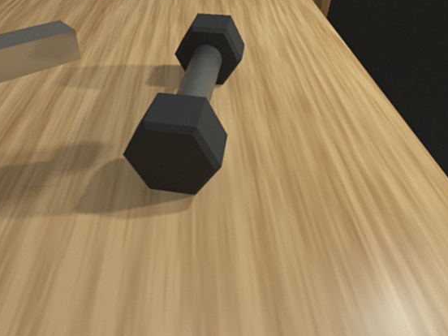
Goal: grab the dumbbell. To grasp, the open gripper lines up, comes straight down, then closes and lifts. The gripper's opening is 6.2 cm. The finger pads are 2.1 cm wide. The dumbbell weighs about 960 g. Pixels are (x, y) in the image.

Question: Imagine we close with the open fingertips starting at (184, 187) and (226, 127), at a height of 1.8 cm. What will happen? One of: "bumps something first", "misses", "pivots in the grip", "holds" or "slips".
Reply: pivots in the grip
